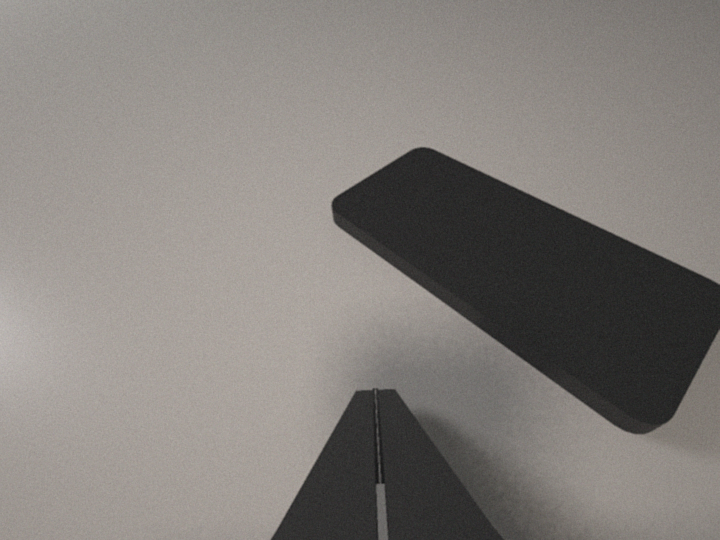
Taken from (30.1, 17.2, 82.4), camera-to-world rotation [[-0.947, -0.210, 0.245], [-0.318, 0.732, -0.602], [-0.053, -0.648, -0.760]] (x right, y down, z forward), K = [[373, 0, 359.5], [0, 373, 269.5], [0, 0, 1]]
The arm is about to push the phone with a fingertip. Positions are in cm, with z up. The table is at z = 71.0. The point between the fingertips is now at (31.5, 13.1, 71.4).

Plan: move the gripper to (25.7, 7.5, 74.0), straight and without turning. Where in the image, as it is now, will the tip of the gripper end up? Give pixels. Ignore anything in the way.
(616, 243)

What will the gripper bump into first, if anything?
Nothing

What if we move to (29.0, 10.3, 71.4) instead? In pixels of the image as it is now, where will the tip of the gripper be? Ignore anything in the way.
(473, 337)

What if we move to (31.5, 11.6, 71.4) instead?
(390, 351)
